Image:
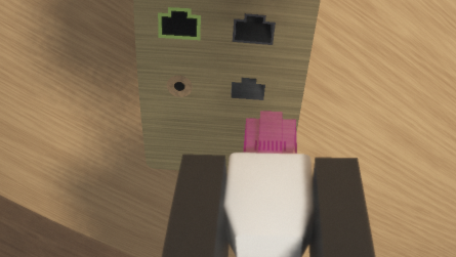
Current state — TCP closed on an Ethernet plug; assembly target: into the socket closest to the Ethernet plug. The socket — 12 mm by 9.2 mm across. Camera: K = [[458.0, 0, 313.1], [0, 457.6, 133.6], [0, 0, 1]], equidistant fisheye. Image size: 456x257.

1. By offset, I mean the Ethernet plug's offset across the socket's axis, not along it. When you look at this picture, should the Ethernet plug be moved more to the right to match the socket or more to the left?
left
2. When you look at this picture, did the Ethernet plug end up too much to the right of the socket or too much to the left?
right
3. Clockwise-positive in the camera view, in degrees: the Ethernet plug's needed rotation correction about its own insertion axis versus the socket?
5°
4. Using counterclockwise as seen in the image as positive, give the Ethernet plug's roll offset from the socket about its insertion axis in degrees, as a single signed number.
5
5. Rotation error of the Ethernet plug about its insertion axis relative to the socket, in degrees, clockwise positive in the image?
-5
